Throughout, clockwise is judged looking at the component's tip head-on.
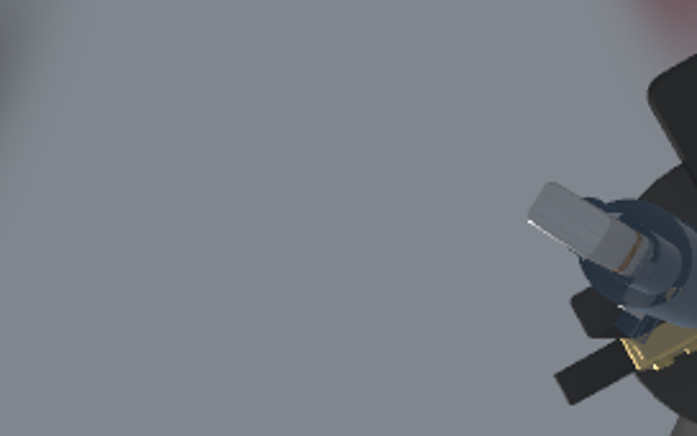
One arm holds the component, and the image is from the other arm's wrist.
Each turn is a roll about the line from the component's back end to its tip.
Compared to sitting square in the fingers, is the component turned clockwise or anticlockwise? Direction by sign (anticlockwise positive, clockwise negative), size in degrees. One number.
28
